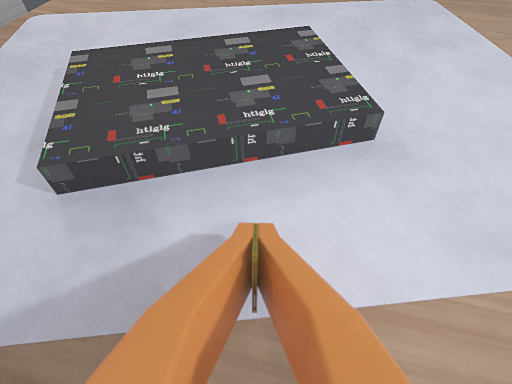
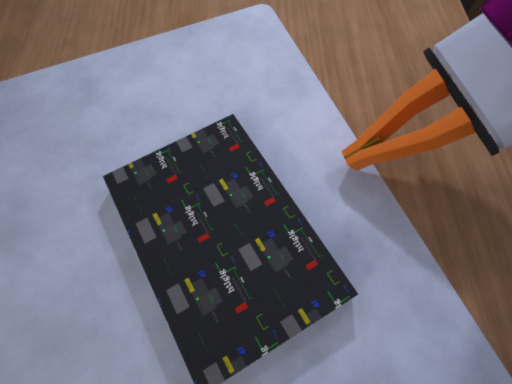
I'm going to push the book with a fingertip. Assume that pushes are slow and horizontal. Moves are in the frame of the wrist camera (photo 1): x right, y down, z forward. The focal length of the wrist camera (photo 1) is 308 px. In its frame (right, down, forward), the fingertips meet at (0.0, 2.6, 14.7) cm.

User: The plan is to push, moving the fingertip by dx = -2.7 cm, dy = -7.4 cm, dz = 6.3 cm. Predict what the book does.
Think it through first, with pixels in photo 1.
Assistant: The push goes from (255, 246) to (216, 121).
In photo 1, it goes mostly up.
The center of mass is at (210, 91).
The push's line passes through the center of mass.
Pushing up, through the center of mass, slides it with almost no turn.
Answer: It slides along with almost no turn.
